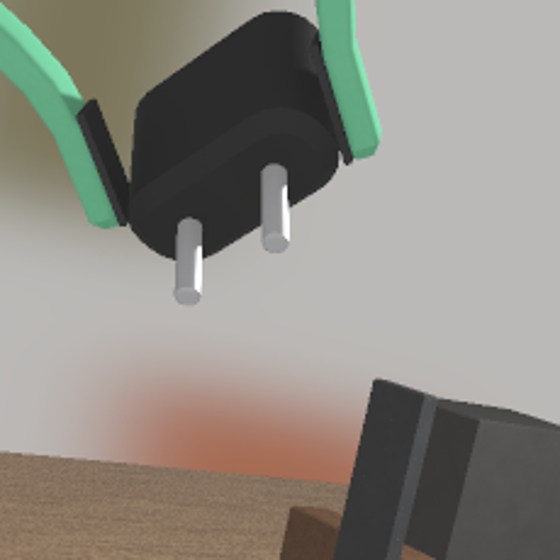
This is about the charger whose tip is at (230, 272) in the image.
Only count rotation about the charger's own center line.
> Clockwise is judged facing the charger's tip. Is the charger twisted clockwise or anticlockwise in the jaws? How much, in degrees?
Anticlockwise, 20 degrees
